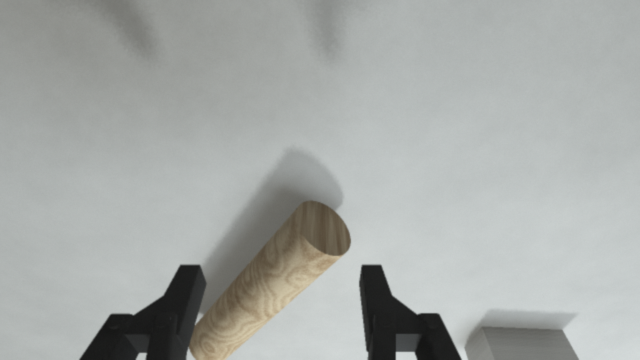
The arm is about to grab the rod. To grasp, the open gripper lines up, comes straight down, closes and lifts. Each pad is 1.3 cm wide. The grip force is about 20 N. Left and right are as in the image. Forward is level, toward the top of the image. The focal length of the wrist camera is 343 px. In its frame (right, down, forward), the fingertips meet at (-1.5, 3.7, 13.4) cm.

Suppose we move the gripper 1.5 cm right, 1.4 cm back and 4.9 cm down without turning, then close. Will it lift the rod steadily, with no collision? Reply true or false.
false

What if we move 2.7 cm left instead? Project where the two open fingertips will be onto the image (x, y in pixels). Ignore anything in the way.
(134, 275) and (291, 275)

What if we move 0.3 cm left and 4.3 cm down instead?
(219, 199) and (345, 199)
